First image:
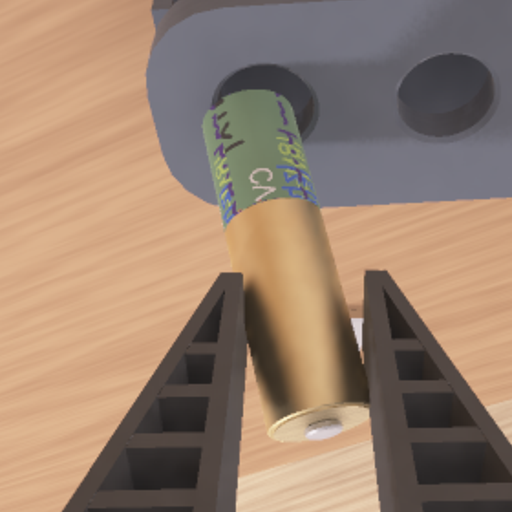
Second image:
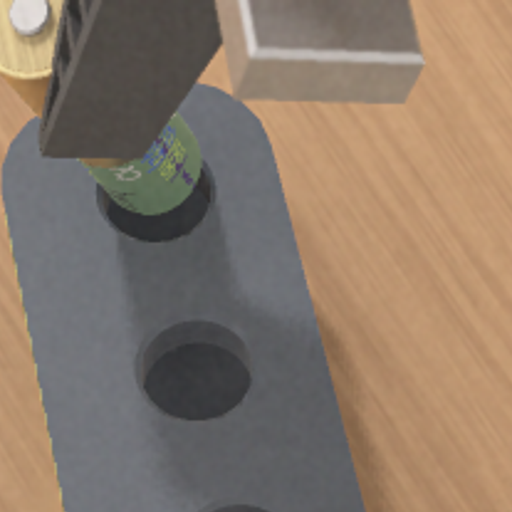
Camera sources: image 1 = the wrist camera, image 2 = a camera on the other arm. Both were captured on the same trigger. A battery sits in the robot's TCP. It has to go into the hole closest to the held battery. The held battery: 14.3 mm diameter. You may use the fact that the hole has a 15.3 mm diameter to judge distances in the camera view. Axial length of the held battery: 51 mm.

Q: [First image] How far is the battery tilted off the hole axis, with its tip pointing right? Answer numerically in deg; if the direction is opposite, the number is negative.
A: -13
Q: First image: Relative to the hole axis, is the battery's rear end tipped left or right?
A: right
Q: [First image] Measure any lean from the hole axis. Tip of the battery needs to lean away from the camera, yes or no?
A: Yes
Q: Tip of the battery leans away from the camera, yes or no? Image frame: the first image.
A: No
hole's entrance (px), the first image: [265, 110]
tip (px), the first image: [247, 119]
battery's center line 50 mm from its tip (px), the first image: [322, 424]
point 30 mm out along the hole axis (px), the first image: [261, 248]
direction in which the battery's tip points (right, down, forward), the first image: [-0.23, -0.89, 0.40]
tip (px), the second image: [152, 165]
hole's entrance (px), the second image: [156, 191]
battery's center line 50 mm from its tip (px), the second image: [32, 16]
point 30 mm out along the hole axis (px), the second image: [142, 55]
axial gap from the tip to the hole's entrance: 2.2 mm
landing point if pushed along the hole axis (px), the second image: [153, 175]
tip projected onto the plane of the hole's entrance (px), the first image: [248, 110]
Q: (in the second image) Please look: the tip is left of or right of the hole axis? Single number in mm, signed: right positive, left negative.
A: -0.1
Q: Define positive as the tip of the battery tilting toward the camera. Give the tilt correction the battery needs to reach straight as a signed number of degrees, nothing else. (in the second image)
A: 13
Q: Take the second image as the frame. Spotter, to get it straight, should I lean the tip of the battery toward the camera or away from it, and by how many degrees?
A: Toward the camera, 13°
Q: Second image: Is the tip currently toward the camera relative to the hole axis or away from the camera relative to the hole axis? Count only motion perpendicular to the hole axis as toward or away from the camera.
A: away
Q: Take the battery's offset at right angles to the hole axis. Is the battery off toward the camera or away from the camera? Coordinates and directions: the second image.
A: away from the camera
